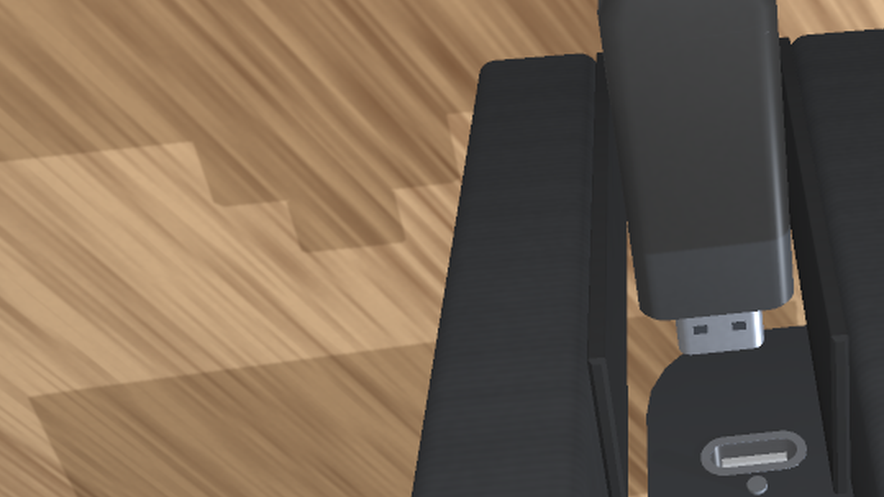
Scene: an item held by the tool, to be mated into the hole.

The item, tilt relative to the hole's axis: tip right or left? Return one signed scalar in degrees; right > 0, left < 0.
0
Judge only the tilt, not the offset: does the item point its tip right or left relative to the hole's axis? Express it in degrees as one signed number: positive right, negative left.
0
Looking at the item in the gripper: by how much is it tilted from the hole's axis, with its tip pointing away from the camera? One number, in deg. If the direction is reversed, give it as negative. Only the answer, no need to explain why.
0
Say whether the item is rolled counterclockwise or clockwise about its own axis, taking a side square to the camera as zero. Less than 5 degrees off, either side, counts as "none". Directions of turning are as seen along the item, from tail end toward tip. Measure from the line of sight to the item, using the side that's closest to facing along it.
none
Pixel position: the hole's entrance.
[753, 453]
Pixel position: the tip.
[721, 344]
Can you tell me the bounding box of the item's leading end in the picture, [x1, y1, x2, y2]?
[679, 332, 763, 356]
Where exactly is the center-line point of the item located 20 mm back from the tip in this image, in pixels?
[704, 179]
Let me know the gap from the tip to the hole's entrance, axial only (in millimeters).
14.8
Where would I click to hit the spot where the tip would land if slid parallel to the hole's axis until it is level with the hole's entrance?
[732, 450]
